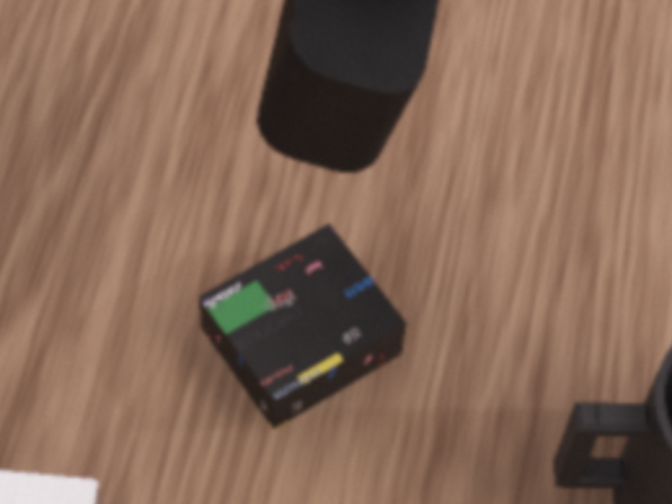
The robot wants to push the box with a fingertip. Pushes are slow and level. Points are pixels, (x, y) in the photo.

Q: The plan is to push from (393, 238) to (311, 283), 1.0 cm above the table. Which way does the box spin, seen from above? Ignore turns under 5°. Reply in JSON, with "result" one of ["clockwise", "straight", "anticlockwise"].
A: {"result": "anticlockwise"}
